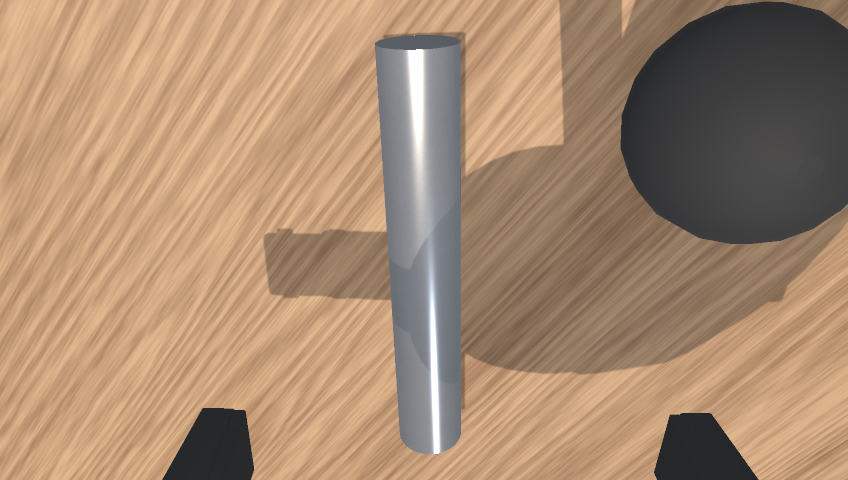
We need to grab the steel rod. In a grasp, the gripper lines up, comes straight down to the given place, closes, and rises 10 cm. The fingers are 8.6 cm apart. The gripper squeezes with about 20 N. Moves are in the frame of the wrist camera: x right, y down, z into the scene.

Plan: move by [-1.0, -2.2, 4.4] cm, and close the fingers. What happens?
The fingers miss it, and close on air.

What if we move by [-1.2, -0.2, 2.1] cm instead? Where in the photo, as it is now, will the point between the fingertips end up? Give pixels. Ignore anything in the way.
[402, 402]

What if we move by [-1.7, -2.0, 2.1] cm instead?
[384, 331]

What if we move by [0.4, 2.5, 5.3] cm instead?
[461, 466]
